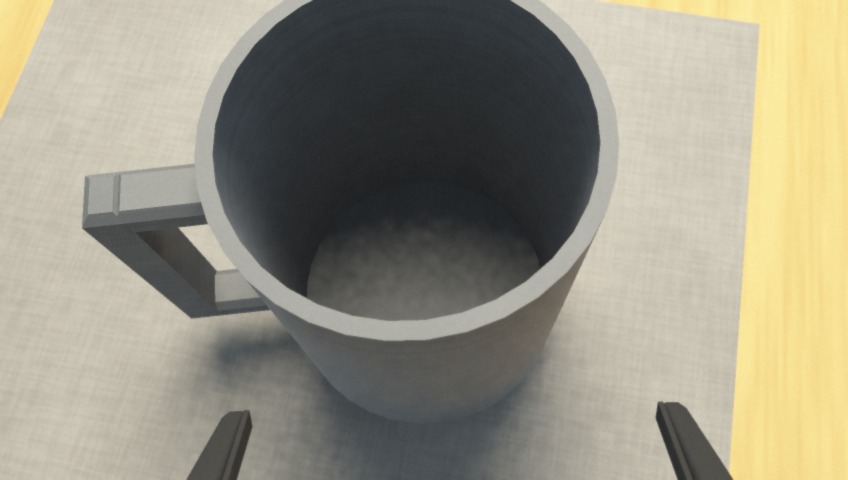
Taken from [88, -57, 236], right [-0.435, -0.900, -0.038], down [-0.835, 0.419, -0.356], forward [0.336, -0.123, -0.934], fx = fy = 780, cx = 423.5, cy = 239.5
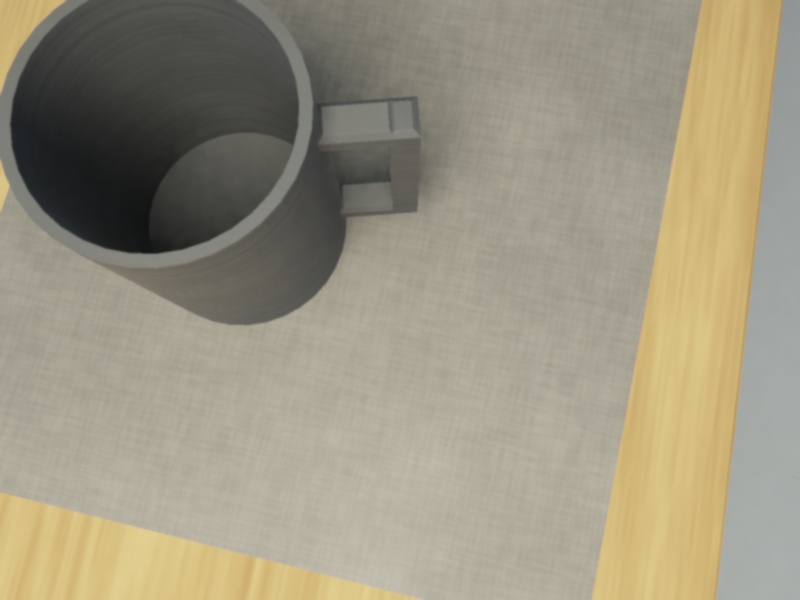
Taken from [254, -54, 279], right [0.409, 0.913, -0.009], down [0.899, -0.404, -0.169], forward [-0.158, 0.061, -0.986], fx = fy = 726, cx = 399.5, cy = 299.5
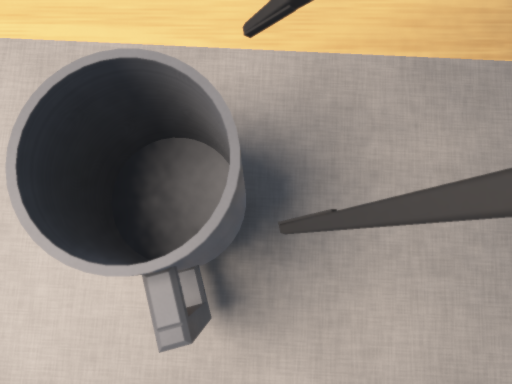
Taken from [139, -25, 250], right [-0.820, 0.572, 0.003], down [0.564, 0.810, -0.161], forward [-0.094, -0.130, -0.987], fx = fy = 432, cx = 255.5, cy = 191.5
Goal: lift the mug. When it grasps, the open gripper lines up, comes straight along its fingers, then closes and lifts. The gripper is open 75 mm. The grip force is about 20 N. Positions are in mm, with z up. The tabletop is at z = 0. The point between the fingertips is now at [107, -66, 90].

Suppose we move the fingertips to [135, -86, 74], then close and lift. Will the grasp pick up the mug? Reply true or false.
false

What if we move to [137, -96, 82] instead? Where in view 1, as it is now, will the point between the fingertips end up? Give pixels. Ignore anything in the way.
[517, 224]

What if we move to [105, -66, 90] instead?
[459, 422]

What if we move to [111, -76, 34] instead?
[482, 415]
